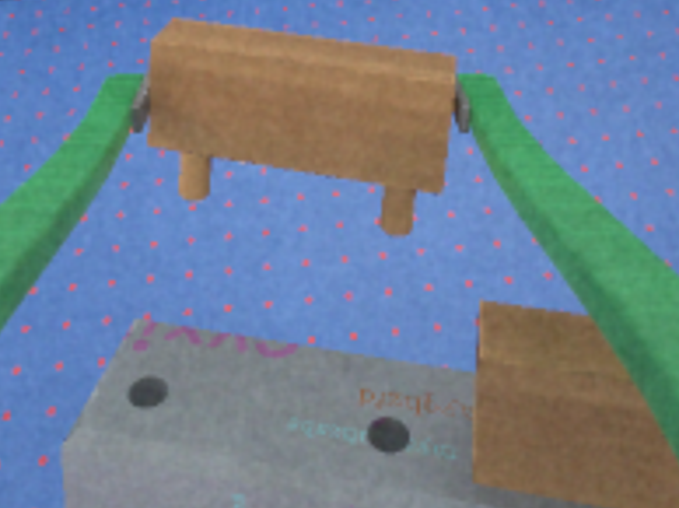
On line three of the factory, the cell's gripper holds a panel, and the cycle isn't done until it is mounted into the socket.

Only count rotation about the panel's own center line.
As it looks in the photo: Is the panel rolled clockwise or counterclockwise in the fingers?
clockwise
